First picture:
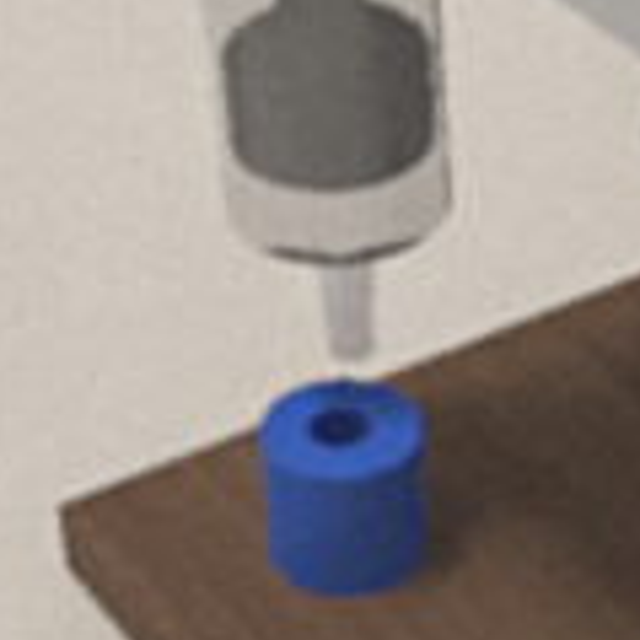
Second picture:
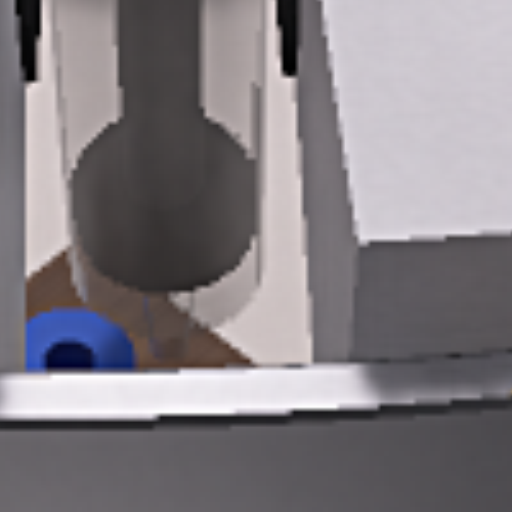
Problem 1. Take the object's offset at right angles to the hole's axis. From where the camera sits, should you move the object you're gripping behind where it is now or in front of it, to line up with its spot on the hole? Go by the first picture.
In front
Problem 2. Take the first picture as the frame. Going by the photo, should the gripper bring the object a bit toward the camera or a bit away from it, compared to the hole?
A bit toward the camera, 7.9 mm.
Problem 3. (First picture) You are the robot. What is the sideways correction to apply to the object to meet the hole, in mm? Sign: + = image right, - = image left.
-1.1 mm
